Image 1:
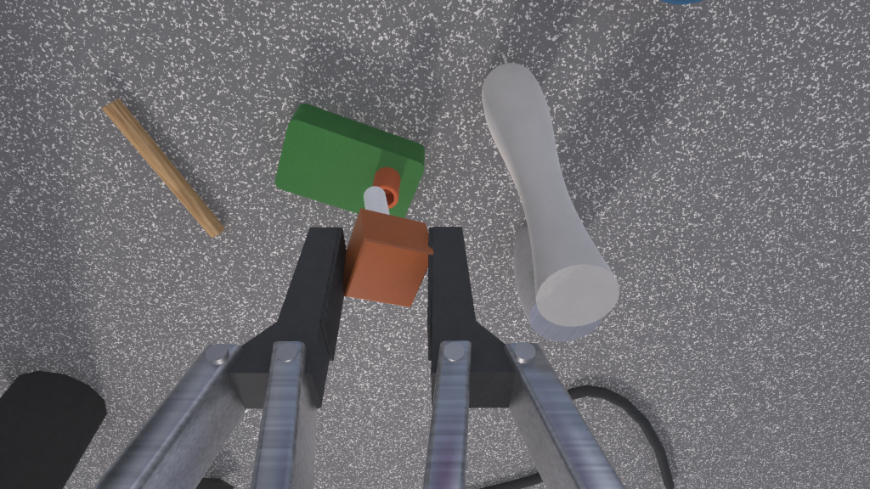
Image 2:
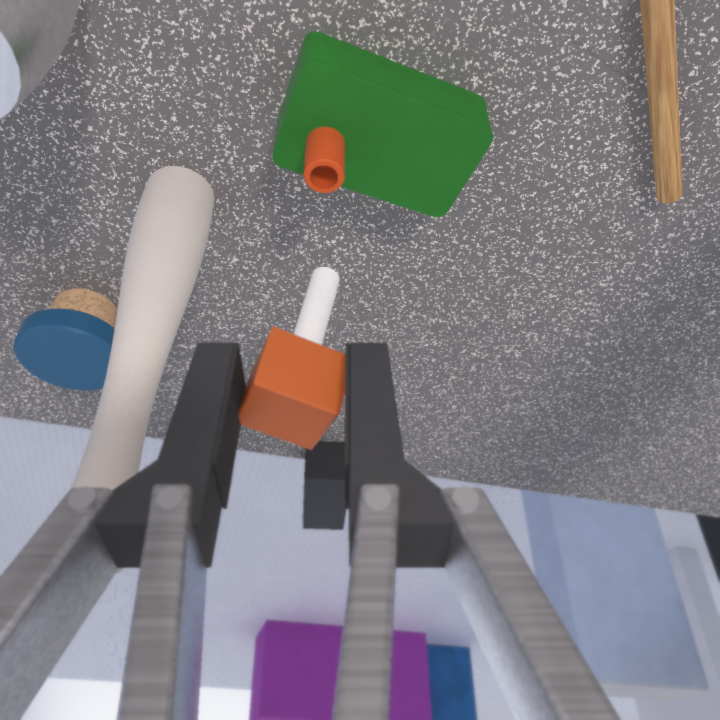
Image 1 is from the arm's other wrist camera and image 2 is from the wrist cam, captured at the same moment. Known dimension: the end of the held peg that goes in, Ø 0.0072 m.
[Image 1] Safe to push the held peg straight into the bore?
Not yet. Tilt the held peg's rear end 10 degrees left and 3 degrees away from the camera, pivoting on its tip. Shift the held peg 3.6 mm right and 13.6 mm away from the camera. Then push it straight in.
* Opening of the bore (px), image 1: (384, 197)
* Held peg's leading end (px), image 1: (374, 195)
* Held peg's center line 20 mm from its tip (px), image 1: (380, 227)
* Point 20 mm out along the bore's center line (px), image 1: (379, 226)
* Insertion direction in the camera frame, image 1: [0.00, -0.58, 0.81]
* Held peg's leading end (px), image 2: (325, 277)
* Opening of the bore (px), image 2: (323, 177)
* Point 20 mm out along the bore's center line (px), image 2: (321, 228)
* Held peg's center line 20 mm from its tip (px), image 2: (308, 336)
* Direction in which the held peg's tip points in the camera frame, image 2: [0.18, -0.79, 0.59]
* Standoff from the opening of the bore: 22.6 mm
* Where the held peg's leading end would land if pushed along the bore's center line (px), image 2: (328, 219)
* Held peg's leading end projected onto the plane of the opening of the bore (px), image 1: (380, 164)
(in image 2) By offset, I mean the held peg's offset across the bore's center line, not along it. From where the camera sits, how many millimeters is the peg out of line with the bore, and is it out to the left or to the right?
1.5 mm, to the right
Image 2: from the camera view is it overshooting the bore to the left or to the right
to the right
